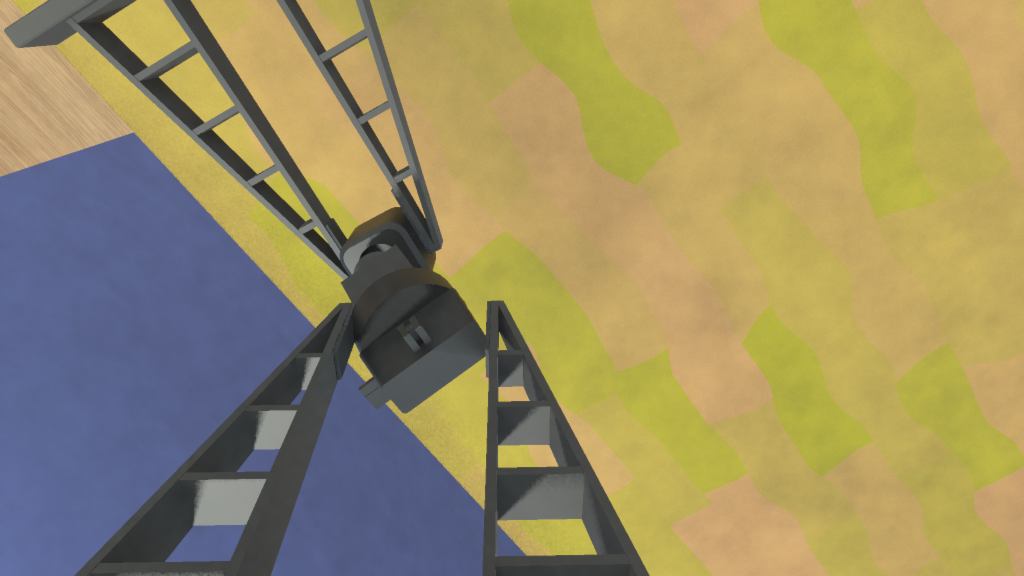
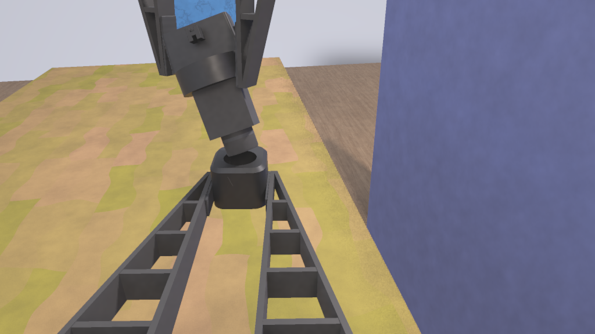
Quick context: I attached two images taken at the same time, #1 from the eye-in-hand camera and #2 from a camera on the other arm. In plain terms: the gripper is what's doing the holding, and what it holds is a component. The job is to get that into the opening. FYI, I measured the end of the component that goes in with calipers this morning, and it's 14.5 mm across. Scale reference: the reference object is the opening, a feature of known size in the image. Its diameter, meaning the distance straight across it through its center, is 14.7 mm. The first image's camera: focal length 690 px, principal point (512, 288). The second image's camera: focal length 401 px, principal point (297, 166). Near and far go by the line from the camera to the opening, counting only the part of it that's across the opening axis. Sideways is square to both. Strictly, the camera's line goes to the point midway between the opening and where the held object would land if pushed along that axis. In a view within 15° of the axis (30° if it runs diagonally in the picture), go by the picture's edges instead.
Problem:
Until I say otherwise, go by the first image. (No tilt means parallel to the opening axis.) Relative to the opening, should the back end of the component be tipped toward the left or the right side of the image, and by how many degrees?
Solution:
Toward the left side, 26 degrees
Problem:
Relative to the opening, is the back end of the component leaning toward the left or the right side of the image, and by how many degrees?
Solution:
Toward the right side, 26 degrees
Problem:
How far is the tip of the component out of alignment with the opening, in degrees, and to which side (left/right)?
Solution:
26 degrees, left
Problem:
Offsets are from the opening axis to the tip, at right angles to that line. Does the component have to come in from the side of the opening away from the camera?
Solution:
Yes
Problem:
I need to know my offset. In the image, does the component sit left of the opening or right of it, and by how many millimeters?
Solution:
Left of it, 1.0 mm
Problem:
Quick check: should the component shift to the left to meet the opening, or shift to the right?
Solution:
It should shift to the right.
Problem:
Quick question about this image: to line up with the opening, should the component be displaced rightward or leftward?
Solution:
It should be displaced rightward.
